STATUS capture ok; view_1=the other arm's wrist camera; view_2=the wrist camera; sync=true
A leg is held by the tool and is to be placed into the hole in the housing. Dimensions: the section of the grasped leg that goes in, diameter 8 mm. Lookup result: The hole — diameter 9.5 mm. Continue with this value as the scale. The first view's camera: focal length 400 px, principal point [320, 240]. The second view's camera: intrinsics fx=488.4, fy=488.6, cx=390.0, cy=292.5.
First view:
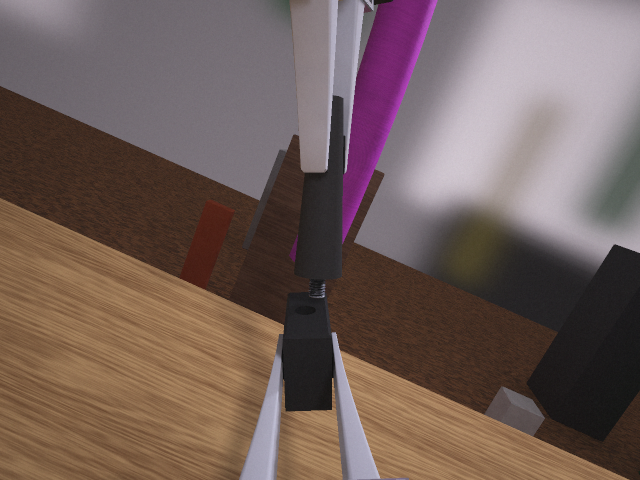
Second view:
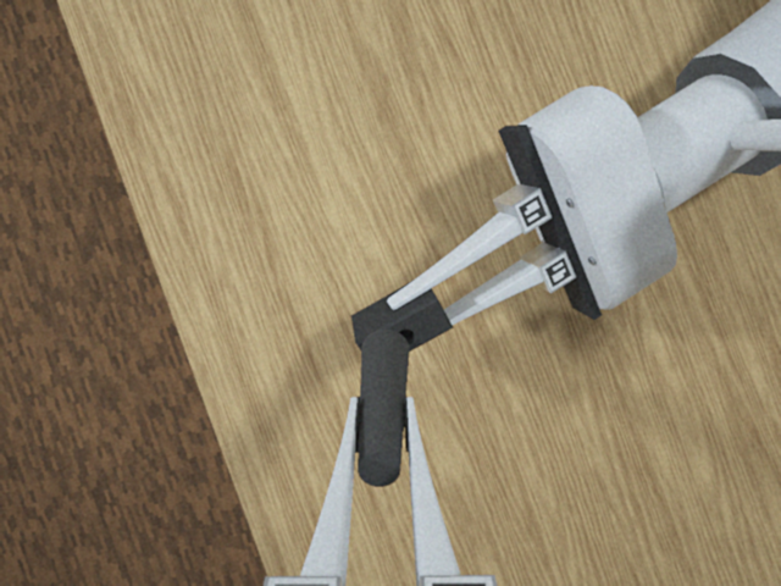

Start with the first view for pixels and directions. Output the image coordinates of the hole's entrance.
[305, 310]

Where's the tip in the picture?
[316, 296]

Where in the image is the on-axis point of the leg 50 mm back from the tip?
[322, 189]

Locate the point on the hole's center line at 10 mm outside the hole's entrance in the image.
[305, 289]

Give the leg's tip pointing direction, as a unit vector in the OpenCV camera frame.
[-0.06, 0.99, 0.12]

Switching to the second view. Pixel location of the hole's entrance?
[405, 337]

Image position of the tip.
[386, 340]

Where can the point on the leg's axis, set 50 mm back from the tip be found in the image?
[382, 398]

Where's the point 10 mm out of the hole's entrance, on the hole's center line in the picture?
[409, 346]

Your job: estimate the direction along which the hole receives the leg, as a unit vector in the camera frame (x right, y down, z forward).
[-0.14, -0.36, 0.92]

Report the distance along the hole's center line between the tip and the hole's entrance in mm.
3.0 mm

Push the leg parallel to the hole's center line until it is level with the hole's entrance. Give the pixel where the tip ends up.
[385, 338]

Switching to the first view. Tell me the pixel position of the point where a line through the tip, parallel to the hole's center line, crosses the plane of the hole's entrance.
[316, 302]

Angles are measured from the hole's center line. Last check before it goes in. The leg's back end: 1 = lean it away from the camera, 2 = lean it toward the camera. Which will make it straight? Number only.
2

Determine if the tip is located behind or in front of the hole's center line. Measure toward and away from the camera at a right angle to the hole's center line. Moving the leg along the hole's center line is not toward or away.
behind

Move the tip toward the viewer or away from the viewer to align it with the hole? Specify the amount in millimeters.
toward, 8.8 mm

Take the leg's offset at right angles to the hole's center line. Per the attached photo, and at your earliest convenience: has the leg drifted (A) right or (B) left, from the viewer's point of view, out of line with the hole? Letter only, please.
A

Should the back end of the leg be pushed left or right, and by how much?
Left, 4°

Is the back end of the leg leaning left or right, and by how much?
Right, 4°
